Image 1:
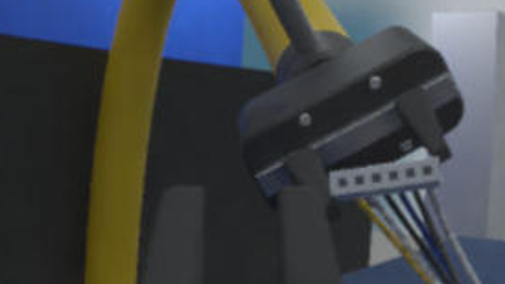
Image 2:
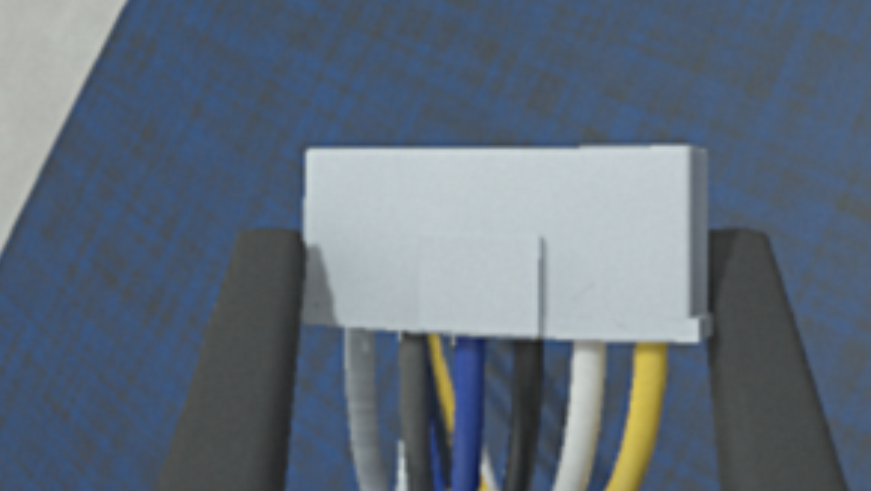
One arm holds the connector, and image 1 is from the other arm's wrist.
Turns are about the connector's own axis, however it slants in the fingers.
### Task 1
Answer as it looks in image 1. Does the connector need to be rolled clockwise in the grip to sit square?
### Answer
no

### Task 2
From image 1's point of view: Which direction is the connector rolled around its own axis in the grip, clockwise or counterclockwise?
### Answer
clockwise
